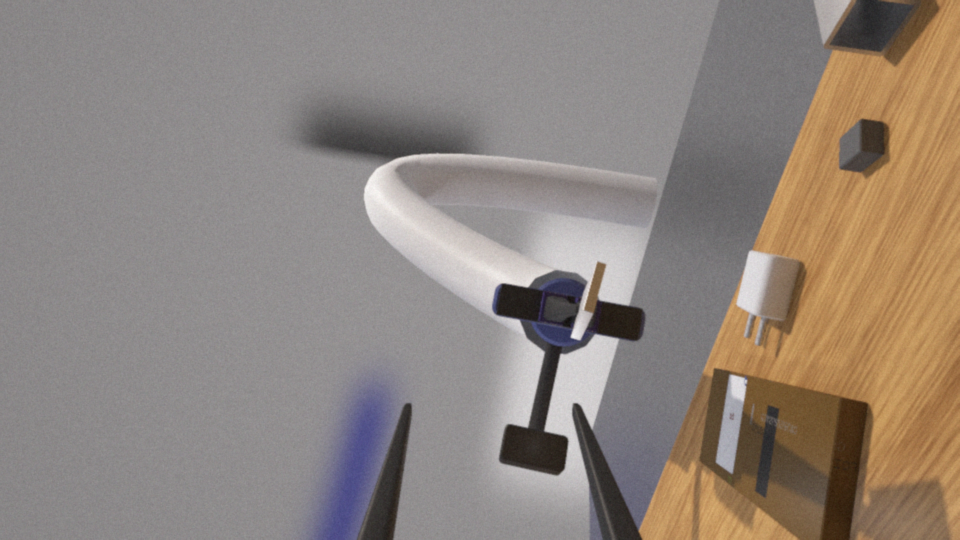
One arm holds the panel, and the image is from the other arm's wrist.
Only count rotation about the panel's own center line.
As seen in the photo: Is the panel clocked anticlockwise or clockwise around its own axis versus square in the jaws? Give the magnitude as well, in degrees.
clockwise, 7°
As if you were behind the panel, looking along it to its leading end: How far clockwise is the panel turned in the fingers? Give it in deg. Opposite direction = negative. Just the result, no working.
-7
